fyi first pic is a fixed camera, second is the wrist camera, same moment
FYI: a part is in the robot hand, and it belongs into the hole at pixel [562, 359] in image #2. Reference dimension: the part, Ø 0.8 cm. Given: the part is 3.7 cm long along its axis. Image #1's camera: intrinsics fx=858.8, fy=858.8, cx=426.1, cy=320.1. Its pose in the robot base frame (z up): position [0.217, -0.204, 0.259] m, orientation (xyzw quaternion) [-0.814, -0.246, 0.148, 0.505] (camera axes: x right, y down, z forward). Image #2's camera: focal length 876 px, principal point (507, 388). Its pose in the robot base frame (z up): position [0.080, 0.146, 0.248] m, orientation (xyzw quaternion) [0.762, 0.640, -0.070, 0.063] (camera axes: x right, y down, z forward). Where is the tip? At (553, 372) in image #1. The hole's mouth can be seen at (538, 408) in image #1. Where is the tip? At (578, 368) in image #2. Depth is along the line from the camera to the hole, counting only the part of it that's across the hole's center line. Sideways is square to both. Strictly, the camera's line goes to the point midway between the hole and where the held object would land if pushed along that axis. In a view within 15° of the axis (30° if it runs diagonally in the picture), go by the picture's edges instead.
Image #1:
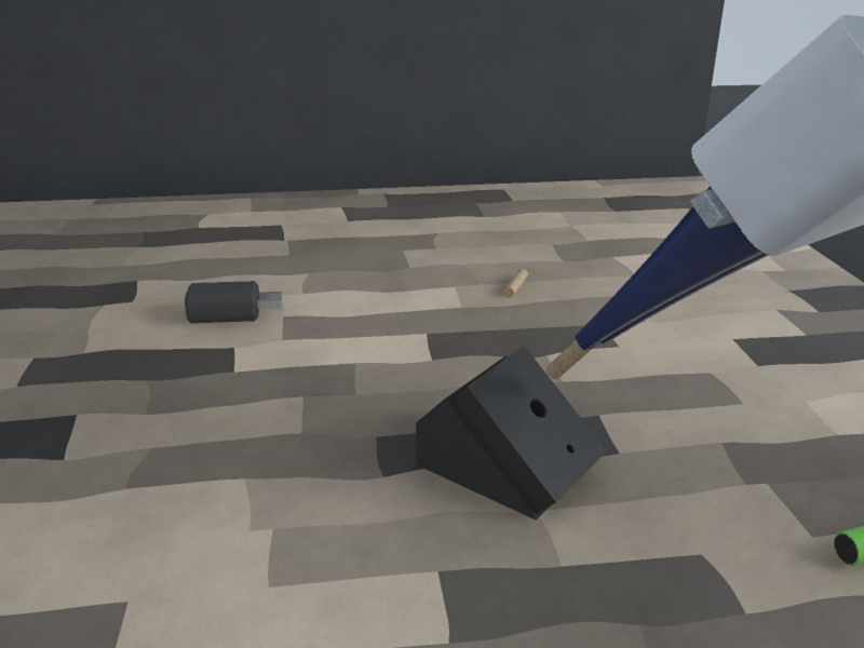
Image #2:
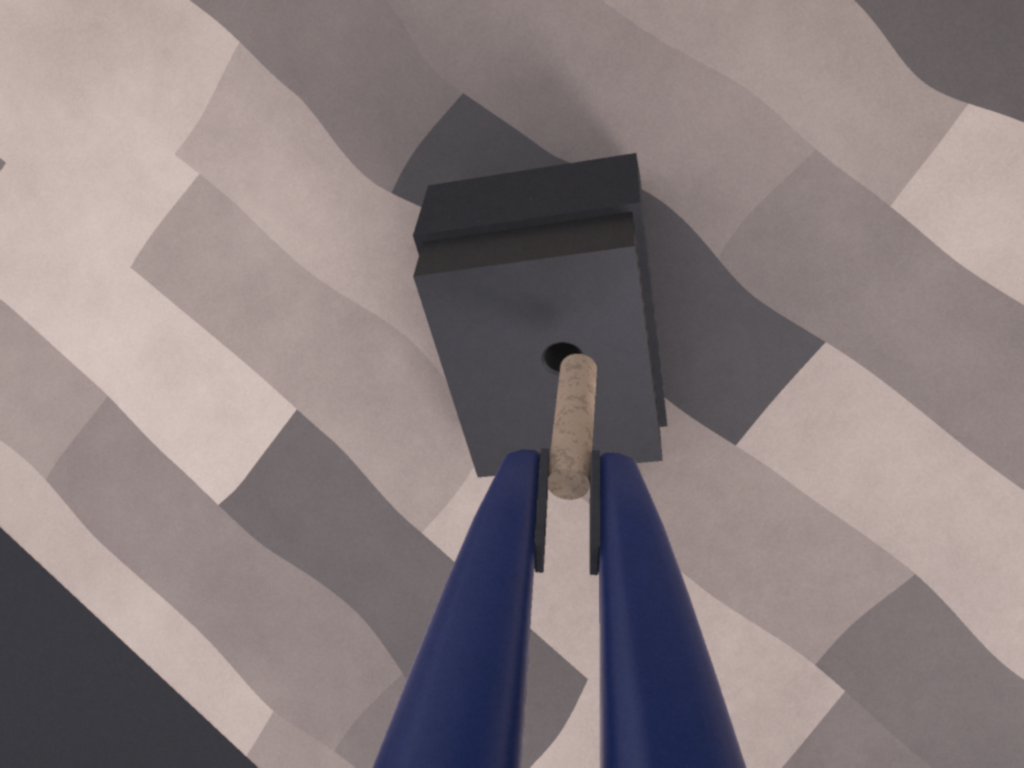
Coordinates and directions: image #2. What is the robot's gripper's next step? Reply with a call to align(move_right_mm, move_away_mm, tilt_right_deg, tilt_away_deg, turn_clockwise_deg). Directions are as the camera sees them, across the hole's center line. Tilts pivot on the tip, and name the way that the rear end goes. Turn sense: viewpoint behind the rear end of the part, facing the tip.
align(-3.7, 10.4, 2, 3, 0)
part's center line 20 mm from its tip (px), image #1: (577, 350)
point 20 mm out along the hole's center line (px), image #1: (564, 389)
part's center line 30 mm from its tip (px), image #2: (570, 459)
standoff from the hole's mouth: 16.3 mm
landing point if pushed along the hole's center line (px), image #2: (579, 325)
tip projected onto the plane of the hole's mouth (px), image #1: (532, 387)
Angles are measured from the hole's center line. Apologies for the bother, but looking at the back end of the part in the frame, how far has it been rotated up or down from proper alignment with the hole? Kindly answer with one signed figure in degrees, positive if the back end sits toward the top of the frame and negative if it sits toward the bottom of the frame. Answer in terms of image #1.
+4°
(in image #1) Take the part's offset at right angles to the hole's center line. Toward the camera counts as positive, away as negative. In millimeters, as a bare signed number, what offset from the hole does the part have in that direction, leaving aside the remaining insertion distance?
-5.2
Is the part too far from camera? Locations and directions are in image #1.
Yes
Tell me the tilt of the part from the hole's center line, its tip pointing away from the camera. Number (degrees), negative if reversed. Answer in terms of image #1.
2
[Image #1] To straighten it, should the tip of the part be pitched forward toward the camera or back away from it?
The tip should be pitched forward toward the camera.
